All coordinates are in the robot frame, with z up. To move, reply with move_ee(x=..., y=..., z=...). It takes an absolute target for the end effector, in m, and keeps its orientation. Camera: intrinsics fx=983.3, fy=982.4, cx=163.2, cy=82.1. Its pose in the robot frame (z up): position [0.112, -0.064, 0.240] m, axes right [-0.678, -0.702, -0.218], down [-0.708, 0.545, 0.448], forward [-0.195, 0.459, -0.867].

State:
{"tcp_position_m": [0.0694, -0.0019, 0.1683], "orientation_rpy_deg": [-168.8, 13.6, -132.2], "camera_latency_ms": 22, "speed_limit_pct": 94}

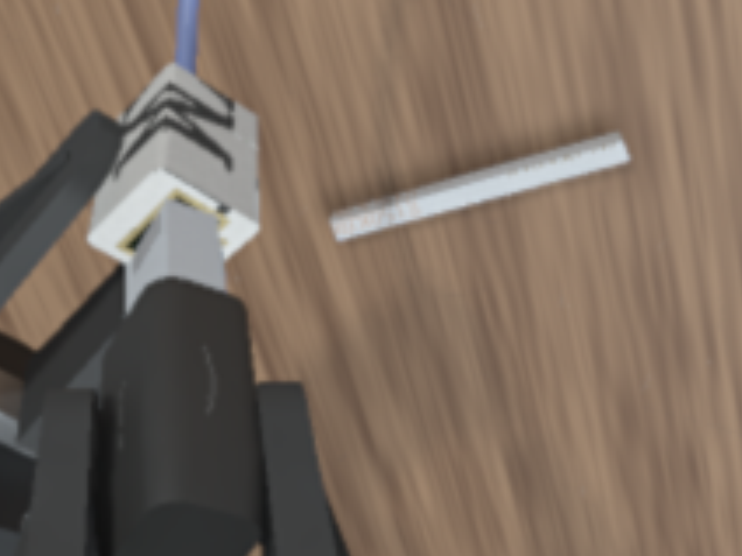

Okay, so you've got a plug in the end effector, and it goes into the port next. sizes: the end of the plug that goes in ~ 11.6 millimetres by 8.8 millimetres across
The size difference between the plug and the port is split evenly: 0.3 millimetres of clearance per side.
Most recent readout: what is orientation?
[-168.8, 13.6, -132.2]
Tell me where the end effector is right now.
[0.0694, -0.0019, 0.1683]
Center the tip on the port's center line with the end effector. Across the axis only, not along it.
move_ee(x=0.0619, y=0.0068, z=0.1667)
